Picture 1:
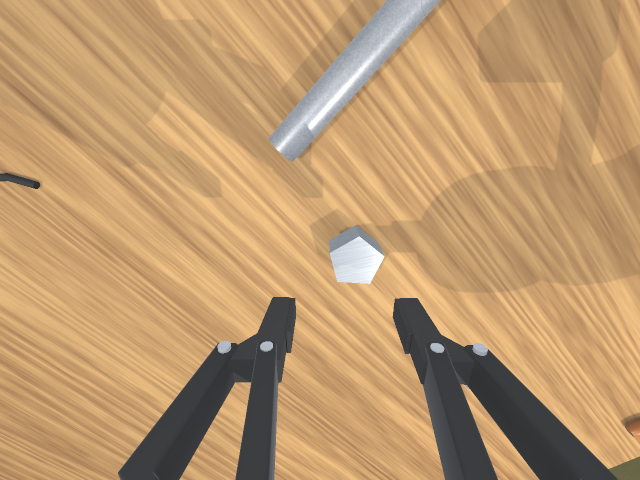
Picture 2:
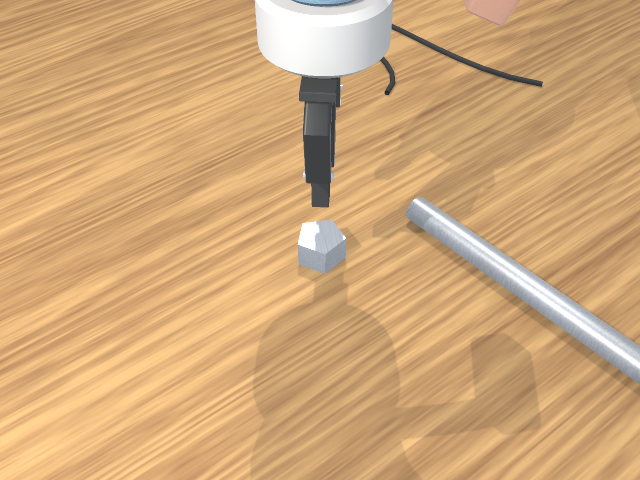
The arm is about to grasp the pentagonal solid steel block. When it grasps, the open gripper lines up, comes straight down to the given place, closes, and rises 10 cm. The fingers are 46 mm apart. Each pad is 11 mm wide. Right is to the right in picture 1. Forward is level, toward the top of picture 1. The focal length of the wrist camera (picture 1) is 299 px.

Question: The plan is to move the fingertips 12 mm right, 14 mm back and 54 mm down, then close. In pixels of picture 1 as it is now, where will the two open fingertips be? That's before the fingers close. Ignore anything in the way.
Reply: [321, 276] and [391, 276]

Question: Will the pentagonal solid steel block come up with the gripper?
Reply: Yes.

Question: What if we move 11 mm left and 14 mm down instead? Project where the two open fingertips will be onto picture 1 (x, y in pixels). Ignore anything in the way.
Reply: [277, 291] and [366, 291]

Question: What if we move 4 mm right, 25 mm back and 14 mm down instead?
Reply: [307, 330] and [391, 331]

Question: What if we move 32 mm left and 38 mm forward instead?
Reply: [218, 232] and [326, 232]

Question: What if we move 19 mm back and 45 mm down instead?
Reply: [303, 289] and [375, 289]
